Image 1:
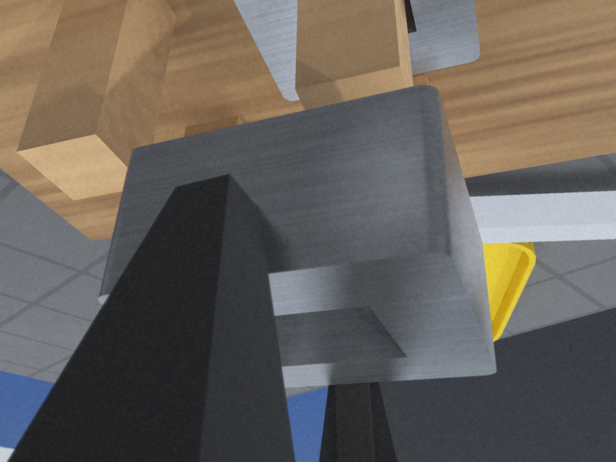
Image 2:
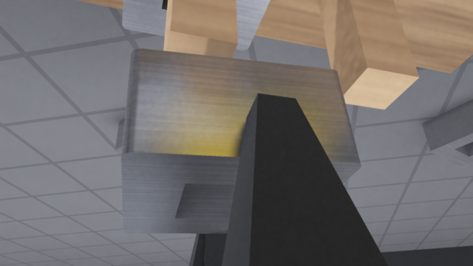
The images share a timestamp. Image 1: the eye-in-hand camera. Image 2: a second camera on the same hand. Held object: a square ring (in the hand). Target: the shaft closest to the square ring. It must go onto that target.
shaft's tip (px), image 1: (359, 113)
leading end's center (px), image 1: (323, 202)
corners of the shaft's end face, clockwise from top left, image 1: (295, 89), (400, 66), (418, 134), (325, 152)
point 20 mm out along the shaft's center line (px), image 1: (364, 224)
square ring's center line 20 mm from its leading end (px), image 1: (318, 336)
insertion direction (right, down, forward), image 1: [0.01, -0.86, 0.51]
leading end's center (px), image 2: (221, 117)
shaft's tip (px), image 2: (197, 59)
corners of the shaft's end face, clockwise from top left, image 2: (170, 30), (238, 43), (221, 84), (161, 74)
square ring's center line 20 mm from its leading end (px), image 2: (226, 201)
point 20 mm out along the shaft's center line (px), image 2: (195, 131)
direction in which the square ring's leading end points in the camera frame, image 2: [-0.07, -0.86, 0.51]
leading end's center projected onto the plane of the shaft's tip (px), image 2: (220, 64)
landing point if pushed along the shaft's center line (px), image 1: (323, 119)

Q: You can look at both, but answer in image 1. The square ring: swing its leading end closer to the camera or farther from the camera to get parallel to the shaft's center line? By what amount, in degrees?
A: farther, 1 degree

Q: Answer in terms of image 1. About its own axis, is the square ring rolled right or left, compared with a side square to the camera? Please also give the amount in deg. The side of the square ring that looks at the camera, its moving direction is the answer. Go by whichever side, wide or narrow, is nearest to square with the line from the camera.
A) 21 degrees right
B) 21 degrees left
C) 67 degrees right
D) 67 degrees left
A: B

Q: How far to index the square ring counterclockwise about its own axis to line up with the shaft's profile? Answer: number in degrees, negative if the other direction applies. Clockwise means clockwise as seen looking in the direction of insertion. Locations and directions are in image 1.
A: -3

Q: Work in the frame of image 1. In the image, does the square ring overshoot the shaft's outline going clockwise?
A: No.

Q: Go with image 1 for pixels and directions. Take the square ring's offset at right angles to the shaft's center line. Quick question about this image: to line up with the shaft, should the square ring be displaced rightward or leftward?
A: It should be displaced rightward.

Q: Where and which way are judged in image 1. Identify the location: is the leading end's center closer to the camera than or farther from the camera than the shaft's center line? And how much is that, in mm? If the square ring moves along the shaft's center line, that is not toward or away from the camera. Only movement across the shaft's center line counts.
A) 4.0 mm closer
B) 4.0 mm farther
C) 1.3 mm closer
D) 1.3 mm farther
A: D

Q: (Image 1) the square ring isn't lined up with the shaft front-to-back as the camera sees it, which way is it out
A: back, away from the camera

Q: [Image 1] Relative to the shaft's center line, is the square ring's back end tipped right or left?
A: left

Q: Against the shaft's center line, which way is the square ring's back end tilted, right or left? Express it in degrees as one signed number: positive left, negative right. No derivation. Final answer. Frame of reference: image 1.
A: 2

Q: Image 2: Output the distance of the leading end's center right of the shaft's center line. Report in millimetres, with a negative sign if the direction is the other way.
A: 5.5

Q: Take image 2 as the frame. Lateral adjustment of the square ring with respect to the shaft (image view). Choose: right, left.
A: Left
